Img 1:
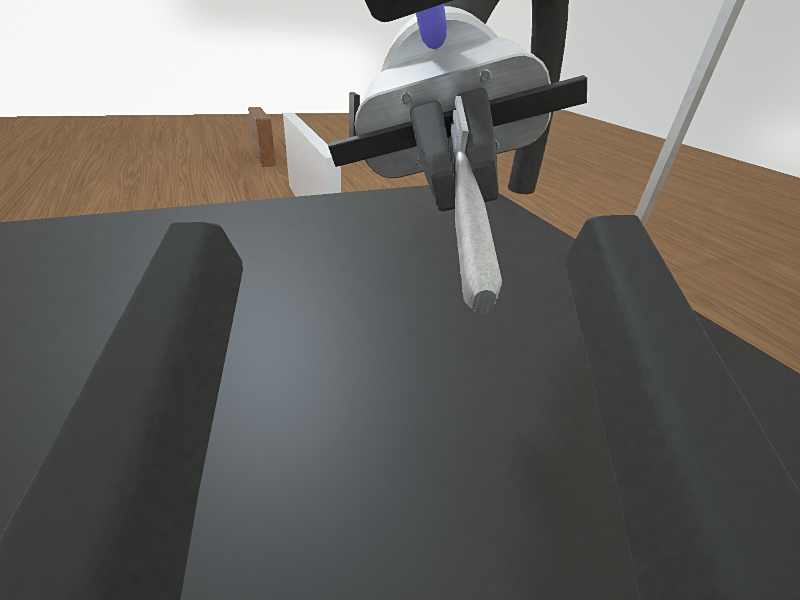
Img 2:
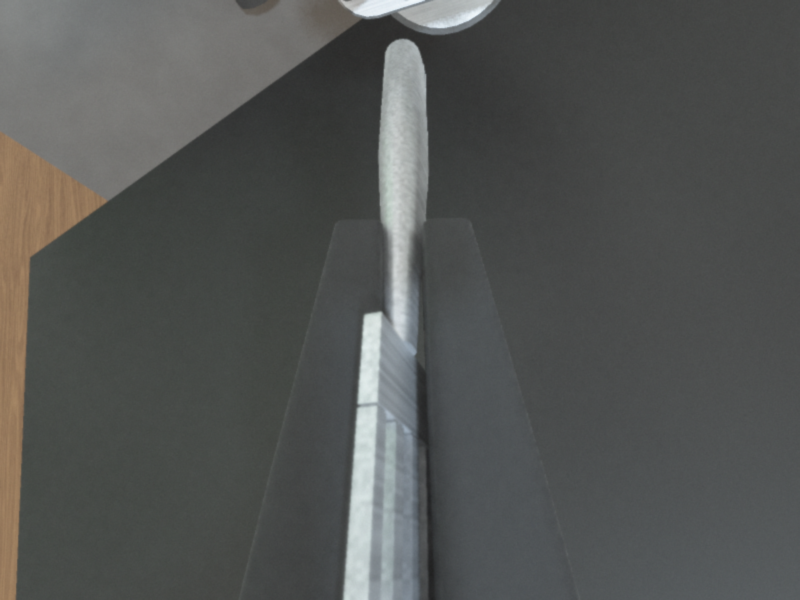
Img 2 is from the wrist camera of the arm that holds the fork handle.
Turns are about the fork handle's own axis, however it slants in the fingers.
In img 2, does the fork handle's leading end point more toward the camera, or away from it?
Away
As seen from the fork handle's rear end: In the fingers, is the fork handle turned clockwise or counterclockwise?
Counterclockwise
